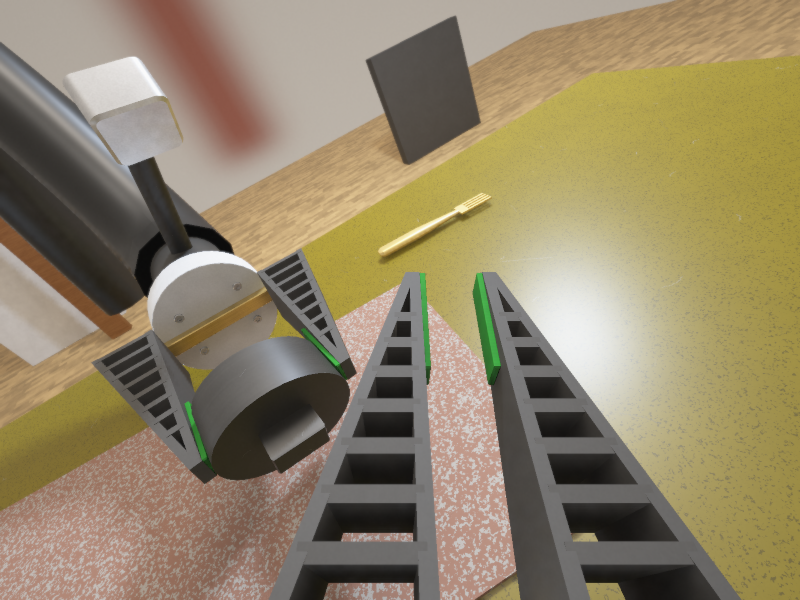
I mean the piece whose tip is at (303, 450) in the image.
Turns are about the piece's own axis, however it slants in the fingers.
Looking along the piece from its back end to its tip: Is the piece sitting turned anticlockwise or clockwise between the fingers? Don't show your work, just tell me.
Anticlockwise
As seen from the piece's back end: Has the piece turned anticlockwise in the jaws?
Yes
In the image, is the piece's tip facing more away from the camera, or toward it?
Toward
